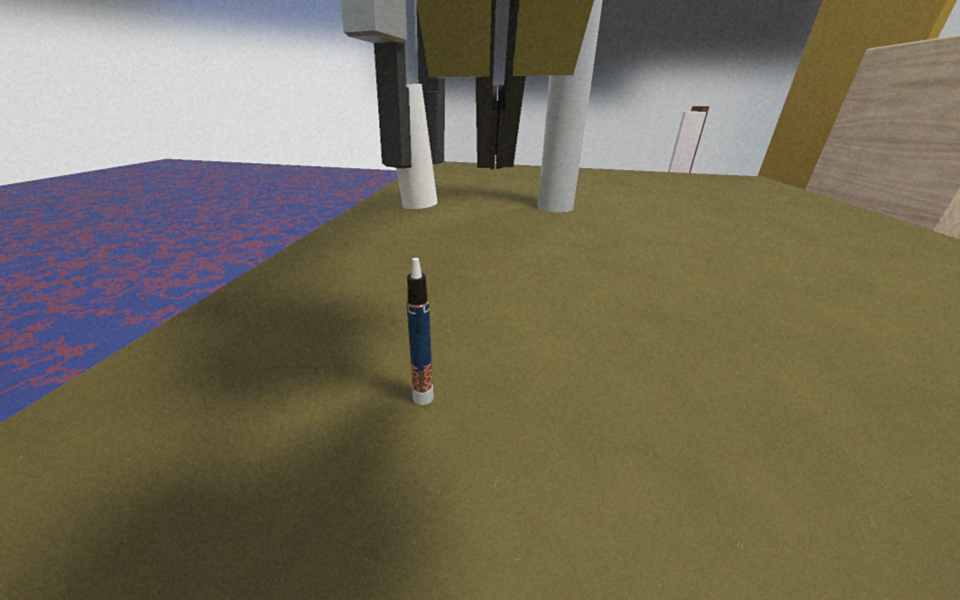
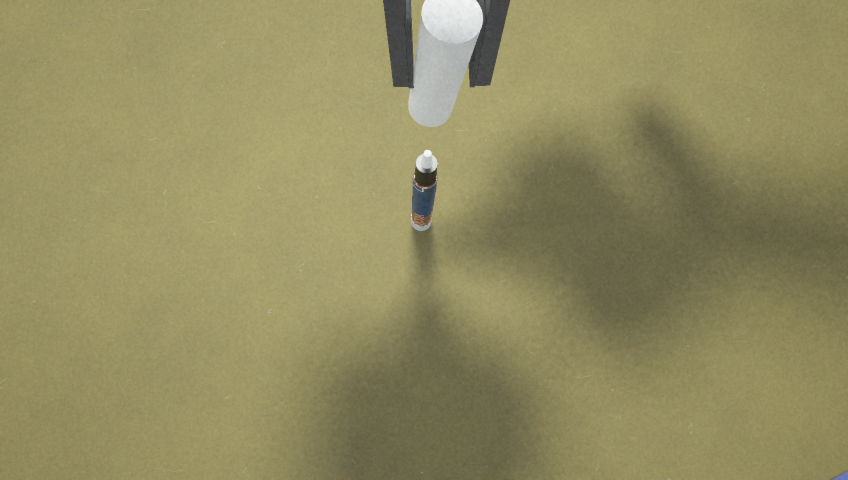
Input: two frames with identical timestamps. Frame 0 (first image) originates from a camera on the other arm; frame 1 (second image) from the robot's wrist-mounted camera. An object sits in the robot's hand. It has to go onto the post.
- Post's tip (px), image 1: [415, 259]
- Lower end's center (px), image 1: [420, 204]
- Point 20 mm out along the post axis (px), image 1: [413, 215]
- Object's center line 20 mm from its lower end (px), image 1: [412, 154]
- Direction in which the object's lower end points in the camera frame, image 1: [0.08, 0.87, 0.49]
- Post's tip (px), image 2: [427, 153]
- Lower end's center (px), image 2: [430, 107]
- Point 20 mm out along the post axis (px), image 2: [430, 126]
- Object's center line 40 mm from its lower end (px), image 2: [449, 26]
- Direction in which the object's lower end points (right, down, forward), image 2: [-0.11, 0.19, 0.98]
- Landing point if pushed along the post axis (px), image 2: [426, 144]
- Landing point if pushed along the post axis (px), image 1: [422, 260]
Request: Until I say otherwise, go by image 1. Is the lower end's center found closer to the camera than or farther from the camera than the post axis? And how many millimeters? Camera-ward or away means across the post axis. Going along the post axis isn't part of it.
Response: Closer, 2.2 mm
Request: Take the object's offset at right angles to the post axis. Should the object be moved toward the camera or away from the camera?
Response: away from the camera
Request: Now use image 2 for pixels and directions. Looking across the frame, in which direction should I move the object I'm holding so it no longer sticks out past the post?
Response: To the right.
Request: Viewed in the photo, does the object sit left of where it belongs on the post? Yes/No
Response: Yes
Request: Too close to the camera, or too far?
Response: Too far.
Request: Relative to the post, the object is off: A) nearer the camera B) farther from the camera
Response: B
